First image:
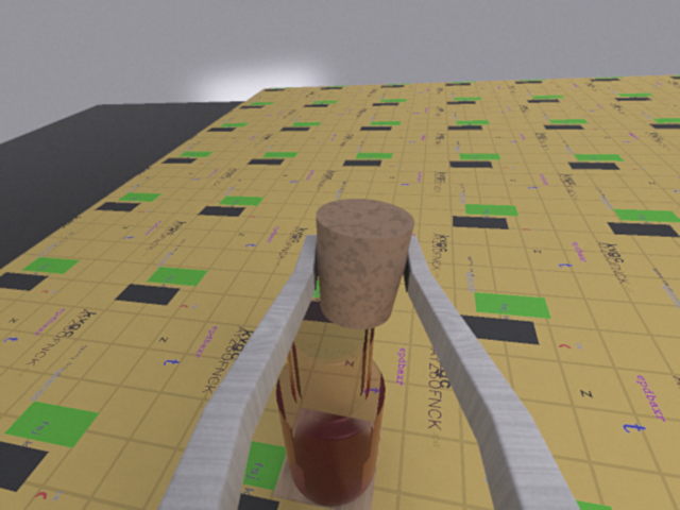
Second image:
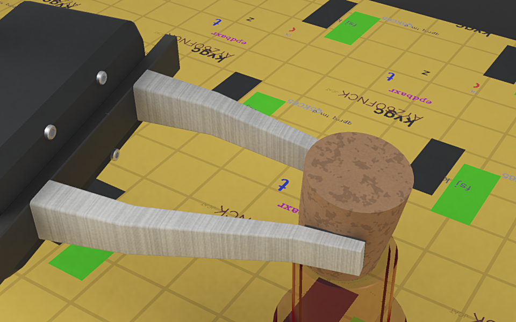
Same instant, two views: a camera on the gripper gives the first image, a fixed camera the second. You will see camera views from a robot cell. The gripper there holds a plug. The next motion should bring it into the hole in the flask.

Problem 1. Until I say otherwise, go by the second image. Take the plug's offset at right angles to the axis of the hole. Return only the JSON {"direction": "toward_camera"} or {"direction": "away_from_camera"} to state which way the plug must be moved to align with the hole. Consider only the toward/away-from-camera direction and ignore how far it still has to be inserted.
{"direction": "away_from_camera"}
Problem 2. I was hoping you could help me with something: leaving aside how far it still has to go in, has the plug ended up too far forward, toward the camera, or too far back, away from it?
forward
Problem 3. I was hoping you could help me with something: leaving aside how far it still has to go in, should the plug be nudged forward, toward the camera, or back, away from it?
back
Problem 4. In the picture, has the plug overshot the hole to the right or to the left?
It has overshot to the left.
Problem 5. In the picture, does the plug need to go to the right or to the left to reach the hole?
It needs to go to the right.
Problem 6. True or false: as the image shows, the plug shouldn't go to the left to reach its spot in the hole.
True
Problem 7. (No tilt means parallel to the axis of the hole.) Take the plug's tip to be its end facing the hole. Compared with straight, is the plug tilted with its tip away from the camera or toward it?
It's tilted with its tip away from the camera.
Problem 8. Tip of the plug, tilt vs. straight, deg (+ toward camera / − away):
-5.3°
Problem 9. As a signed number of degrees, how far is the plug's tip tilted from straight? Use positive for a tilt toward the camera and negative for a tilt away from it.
-5.3°
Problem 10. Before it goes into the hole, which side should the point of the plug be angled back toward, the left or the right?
It should be angled back toward the right.
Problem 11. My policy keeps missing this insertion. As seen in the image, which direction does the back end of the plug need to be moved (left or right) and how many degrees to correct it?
Left, 7.2 degrees
